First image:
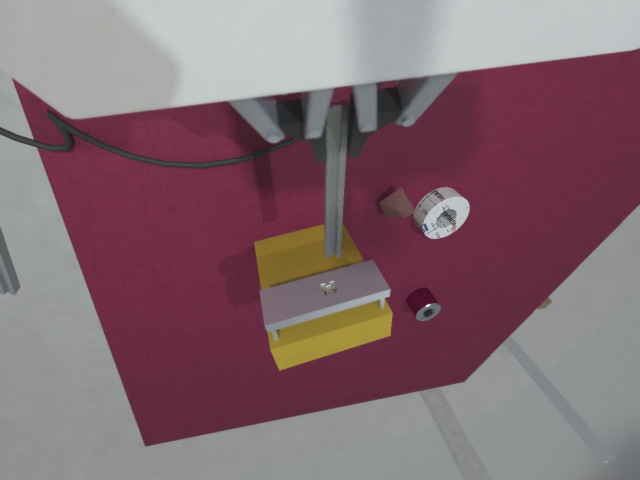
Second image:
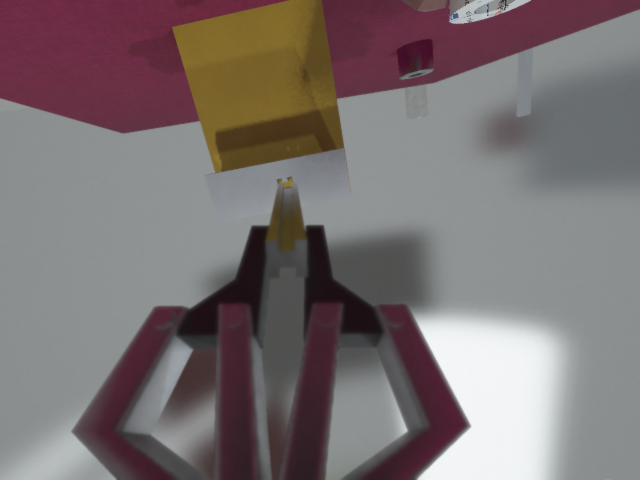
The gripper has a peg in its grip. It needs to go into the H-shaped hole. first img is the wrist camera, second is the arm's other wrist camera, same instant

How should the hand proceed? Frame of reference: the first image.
Tilt the peg's rear end 6 deg left, pivoting on its tip. Turn it 11 deg counterclockwise, as seen from its rear end. Shift the peg 5 mm left and 1 mm toward the camera. Then guide it straight in.
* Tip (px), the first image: [332, 252]
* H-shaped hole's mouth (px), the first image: [329, 288]
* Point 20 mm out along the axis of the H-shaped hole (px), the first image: [326, 268]
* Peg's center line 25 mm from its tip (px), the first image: [333, 220]
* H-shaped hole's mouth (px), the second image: [285, 185]
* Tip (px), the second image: [287, 192]
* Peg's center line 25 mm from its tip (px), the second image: [287, 202]
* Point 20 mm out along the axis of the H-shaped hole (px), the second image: [281, 190]
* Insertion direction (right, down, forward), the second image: [0.00, -0.32, 0.95]
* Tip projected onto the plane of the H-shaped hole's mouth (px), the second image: [293, 183]
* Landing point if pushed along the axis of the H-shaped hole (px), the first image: [335, 285]
